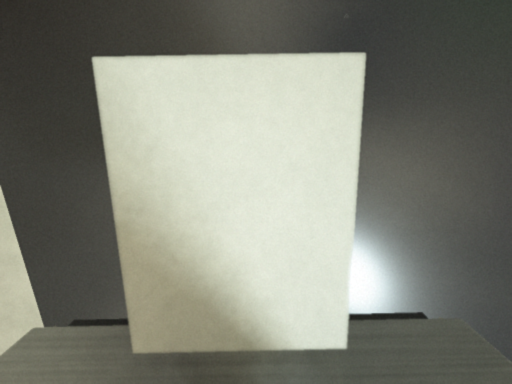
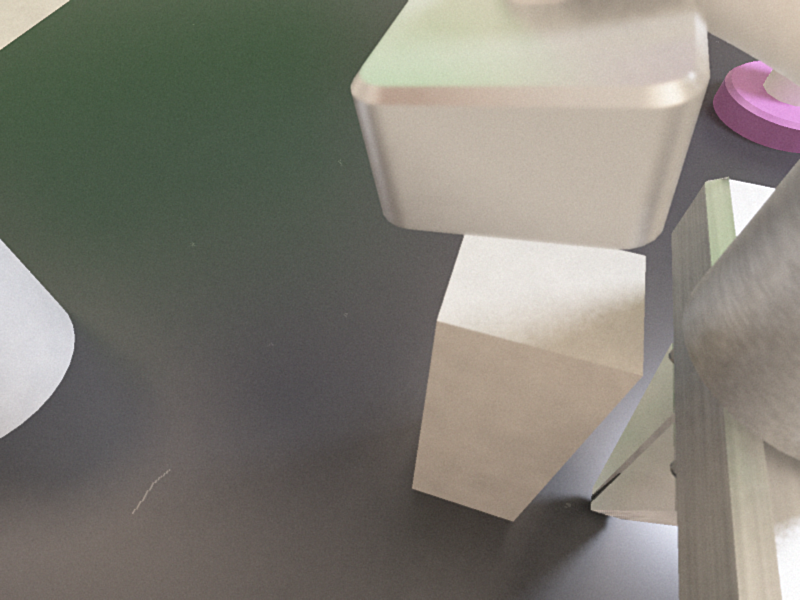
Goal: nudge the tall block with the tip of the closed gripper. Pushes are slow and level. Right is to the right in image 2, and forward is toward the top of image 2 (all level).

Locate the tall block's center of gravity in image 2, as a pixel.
[496, 403]
